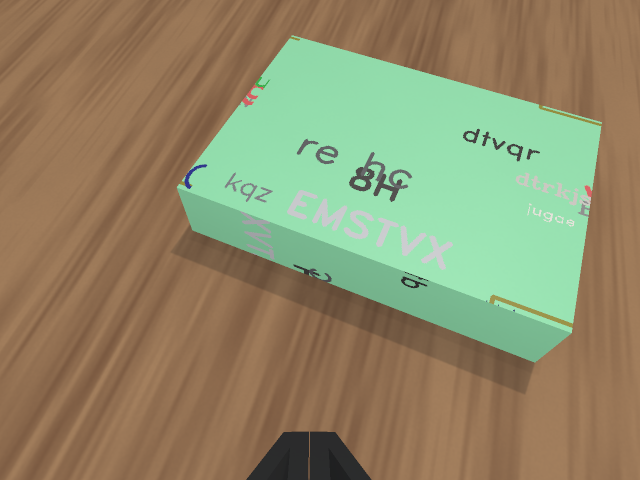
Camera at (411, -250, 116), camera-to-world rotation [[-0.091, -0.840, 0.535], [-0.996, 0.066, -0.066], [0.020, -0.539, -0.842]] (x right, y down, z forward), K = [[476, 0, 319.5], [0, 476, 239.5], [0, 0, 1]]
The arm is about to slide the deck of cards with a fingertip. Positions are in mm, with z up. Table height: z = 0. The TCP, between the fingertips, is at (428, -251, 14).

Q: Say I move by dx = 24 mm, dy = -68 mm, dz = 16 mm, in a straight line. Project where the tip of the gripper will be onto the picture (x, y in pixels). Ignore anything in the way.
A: (628, 277)

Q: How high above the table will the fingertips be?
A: 30 mm

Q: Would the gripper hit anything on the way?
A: No
